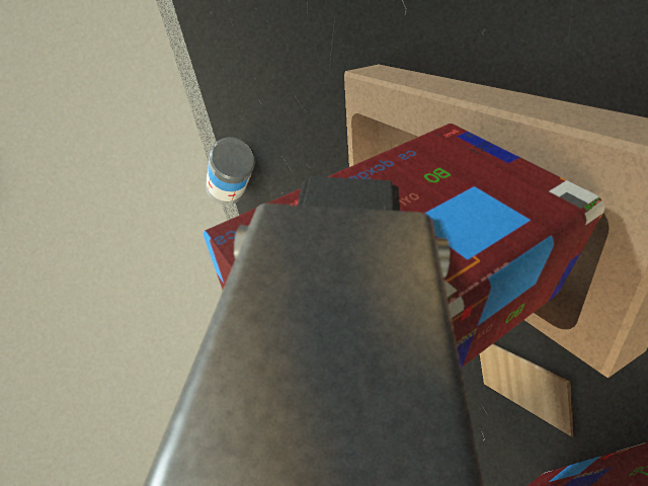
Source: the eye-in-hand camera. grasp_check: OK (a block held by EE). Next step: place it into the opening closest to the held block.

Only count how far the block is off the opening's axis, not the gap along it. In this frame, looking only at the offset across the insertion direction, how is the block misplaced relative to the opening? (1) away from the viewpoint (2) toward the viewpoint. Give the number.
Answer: 2
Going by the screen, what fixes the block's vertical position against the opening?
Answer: Bring it lower
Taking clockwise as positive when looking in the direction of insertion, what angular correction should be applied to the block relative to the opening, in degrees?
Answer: -10°
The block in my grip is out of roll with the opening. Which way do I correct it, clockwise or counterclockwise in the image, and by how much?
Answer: Counterclockwise, by 10°.
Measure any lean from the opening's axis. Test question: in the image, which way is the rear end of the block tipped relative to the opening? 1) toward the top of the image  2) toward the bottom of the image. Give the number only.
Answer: 2
